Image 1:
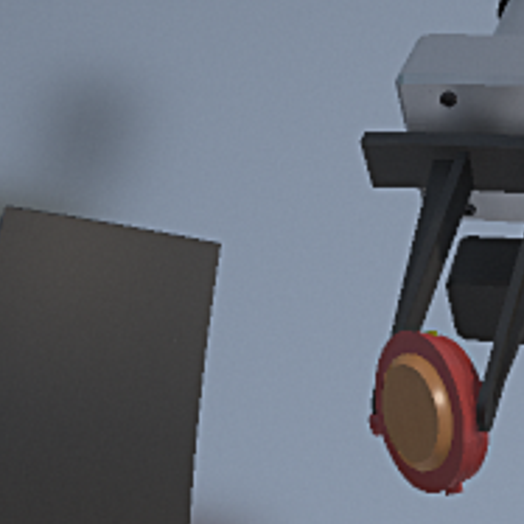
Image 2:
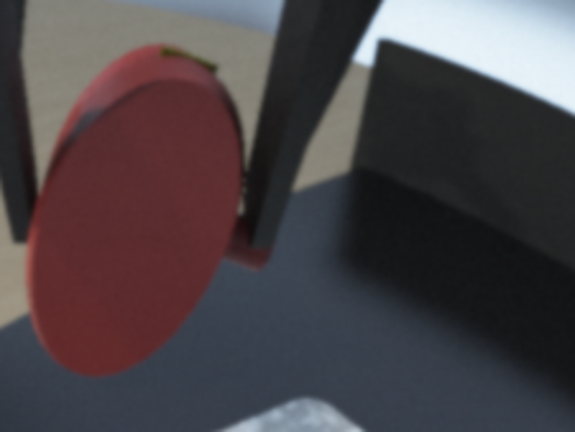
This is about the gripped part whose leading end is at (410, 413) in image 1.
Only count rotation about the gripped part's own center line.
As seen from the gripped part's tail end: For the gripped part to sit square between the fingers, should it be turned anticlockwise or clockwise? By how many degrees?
Anticlockwise, 18 degrees
